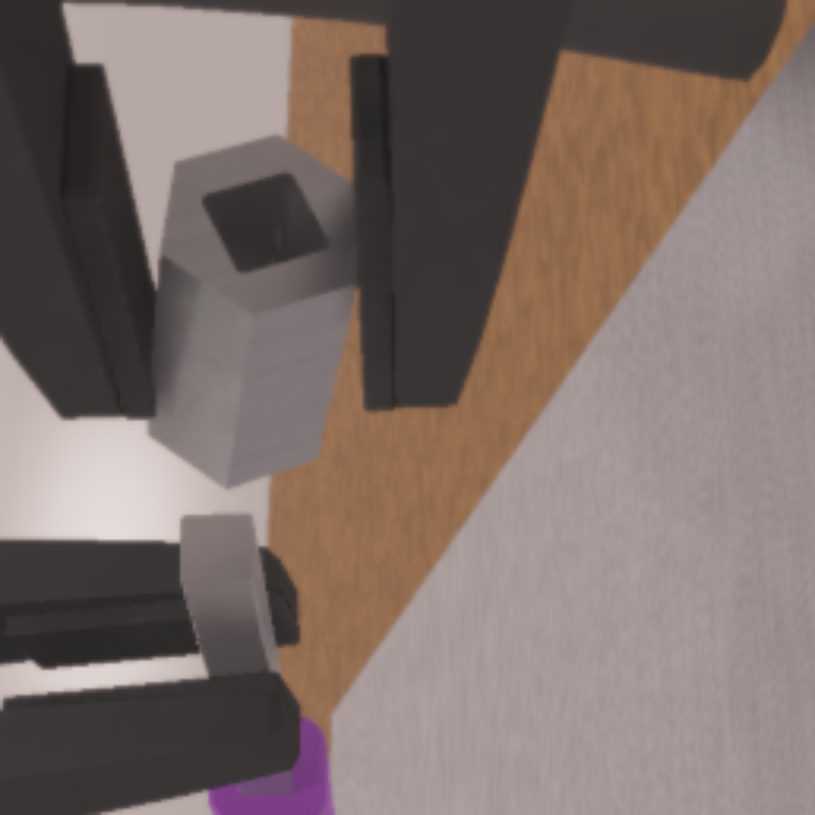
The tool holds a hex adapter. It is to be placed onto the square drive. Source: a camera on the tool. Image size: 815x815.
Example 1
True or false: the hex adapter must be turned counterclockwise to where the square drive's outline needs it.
False
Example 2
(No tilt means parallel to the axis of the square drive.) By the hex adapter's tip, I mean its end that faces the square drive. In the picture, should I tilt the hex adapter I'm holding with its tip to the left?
No
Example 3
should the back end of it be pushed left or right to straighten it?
left
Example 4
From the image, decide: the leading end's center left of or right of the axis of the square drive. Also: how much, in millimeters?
Right, 3.9 mm
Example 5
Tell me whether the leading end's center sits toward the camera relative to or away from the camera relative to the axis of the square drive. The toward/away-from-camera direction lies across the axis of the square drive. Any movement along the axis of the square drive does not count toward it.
Away
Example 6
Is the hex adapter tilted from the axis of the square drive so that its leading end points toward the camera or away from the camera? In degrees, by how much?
0°
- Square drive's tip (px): (216, 546)
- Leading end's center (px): (237, 407)
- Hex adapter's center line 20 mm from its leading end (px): (260, 255)
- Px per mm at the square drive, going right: 11.6
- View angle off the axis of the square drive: 25°
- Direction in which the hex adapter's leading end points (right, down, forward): [-0.16, 0.46, 0.87]
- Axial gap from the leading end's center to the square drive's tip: 20.0 mm
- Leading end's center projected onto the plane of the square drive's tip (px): (256, 519)
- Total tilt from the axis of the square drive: 10°
